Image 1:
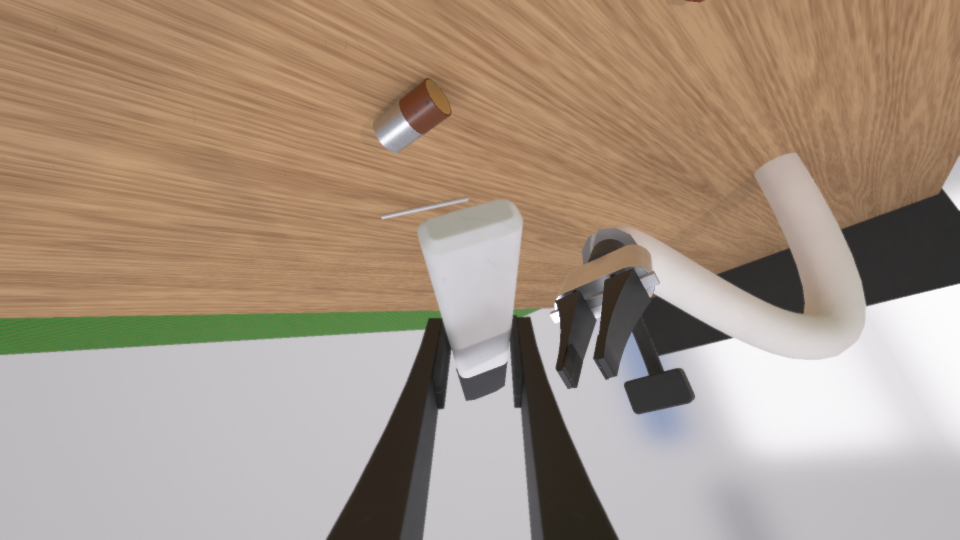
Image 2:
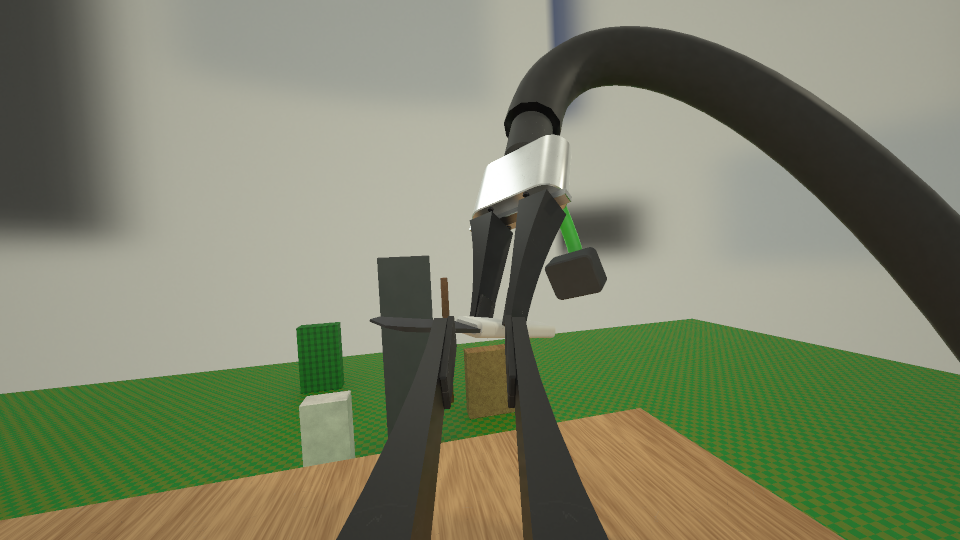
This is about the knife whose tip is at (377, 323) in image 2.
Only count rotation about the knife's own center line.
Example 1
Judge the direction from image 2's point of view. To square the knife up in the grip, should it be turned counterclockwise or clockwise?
Counterclockwise
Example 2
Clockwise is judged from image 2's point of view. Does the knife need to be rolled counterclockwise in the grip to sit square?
Yes
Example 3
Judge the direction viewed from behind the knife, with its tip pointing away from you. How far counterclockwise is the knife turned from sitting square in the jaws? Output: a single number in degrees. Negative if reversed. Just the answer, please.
+20
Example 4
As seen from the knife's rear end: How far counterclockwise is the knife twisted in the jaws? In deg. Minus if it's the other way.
+20
